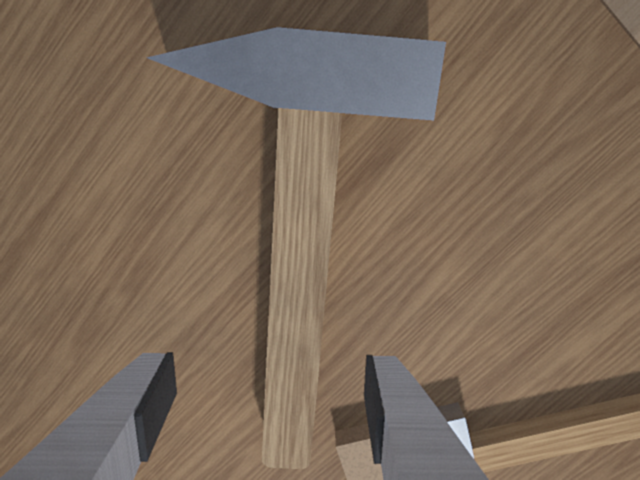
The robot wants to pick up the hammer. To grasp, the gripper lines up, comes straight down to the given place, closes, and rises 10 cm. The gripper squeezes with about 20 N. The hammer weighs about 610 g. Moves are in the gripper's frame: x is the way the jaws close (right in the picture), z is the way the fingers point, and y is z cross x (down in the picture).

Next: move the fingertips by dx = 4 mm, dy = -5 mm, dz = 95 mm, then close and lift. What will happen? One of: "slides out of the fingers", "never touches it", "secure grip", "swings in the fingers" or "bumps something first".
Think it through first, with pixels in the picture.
Open fingertips: [245, 229] and [352, 231]
Their height above the table: 25 mm
Way in: clear.
Between the pads: nothing. They close 3 mm short of it.
Answer: never touches it

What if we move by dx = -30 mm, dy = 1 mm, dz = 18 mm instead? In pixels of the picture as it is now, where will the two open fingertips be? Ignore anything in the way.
[87, 336] and [252, 338]
